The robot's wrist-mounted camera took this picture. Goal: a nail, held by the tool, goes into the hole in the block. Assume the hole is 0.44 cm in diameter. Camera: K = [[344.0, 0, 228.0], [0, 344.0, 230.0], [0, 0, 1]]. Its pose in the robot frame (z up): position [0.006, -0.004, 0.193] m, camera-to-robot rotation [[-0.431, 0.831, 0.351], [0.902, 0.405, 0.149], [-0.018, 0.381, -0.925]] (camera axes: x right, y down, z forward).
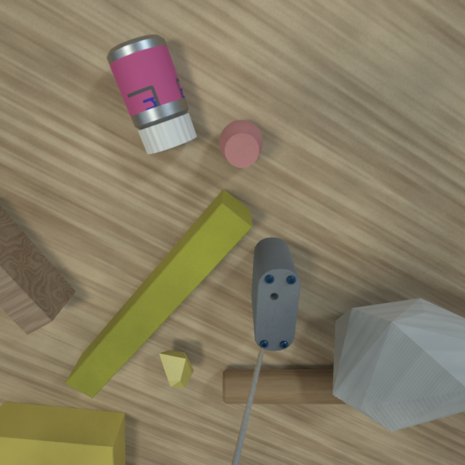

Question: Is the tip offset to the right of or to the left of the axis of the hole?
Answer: Left
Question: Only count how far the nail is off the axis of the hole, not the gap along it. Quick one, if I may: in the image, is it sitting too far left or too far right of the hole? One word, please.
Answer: left
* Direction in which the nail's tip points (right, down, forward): [0.27, -0.54, 0.80]
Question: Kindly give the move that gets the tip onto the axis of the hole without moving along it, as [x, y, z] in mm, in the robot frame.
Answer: [-3.3, 8.4, 0.0]
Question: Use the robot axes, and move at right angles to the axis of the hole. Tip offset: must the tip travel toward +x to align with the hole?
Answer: No
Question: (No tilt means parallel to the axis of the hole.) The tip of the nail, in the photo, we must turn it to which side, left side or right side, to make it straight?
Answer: left
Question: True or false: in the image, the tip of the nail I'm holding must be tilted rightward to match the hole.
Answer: False
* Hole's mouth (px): (274, 296)
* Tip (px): (262, 347)
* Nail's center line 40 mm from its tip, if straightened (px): (272, 438)
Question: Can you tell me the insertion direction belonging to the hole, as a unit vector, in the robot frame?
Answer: [0.00, 0.00, -1.00]
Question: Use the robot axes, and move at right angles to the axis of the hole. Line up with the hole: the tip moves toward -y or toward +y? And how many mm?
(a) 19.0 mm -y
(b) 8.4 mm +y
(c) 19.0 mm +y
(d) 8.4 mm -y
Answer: b
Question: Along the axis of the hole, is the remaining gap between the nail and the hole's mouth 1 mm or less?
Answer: No
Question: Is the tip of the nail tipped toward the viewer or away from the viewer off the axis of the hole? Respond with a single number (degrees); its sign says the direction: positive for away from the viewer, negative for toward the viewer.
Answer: -9
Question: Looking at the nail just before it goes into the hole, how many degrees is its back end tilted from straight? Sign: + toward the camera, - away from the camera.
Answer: -9°
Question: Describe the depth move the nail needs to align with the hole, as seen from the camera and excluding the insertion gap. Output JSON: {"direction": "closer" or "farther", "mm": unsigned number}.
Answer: {"direction": "farther", "mm": 2.2}
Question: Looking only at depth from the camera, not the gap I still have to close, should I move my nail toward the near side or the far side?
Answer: Toward the far side.
